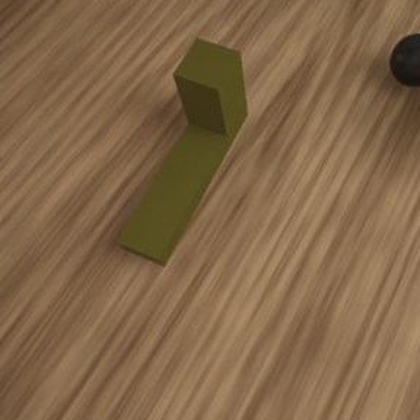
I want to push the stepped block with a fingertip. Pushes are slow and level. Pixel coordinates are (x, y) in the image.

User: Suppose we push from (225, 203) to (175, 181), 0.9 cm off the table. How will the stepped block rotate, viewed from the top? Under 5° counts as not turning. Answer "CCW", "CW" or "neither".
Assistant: CW
